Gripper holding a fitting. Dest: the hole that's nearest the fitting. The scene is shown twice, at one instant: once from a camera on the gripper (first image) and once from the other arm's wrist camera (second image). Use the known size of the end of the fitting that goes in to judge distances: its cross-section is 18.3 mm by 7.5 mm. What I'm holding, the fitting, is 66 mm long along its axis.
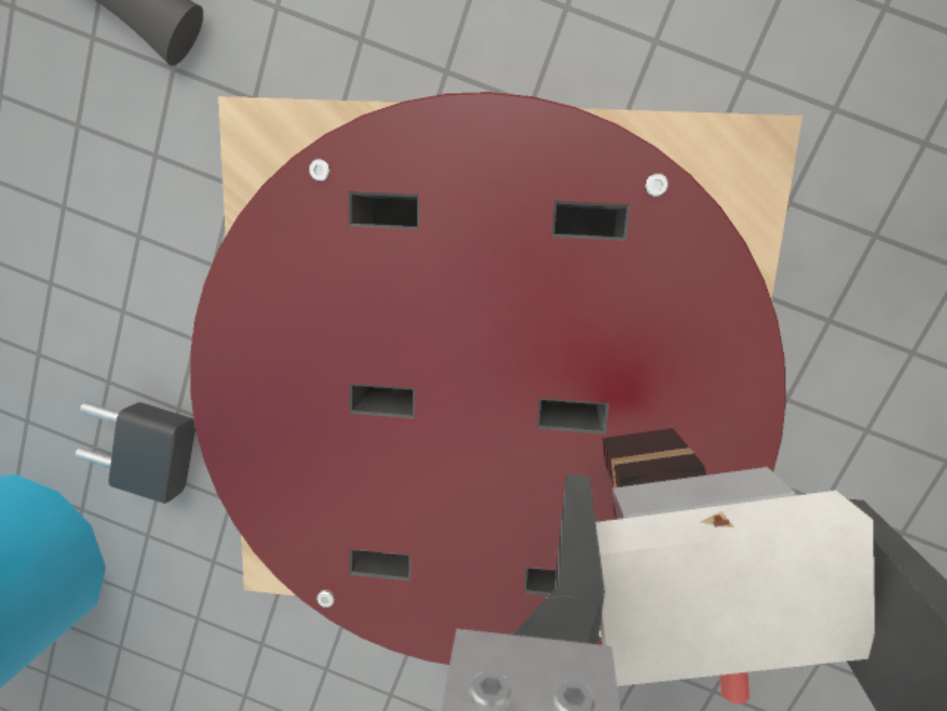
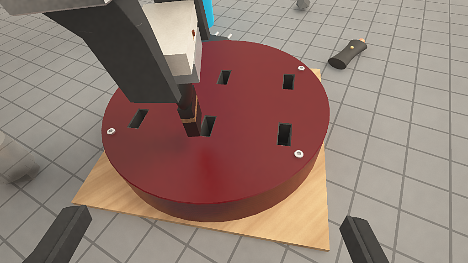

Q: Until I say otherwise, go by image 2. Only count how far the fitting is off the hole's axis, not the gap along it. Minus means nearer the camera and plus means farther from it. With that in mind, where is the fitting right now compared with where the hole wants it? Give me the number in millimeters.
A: -14.1 mm

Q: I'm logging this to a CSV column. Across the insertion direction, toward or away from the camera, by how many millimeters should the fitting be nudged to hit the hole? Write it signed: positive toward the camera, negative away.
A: -14.1

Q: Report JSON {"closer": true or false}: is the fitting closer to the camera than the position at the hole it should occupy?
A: {"closer": true}

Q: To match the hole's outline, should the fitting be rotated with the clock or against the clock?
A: with

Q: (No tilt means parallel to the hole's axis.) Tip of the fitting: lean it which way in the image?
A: Left

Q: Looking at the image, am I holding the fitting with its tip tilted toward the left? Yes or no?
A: No

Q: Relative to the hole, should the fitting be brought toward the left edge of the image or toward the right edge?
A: It should be brought toward the right edge.

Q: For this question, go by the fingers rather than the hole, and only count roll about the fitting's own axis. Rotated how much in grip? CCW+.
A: +13°

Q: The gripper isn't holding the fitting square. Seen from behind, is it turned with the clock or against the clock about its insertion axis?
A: It's turned against the clock.

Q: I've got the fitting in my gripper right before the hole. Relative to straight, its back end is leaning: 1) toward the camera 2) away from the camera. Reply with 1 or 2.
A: 1

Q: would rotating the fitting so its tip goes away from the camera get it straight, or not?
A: no

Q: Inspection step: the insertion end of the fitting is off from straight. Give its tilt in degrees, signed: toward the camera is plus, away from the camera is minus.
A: -3°
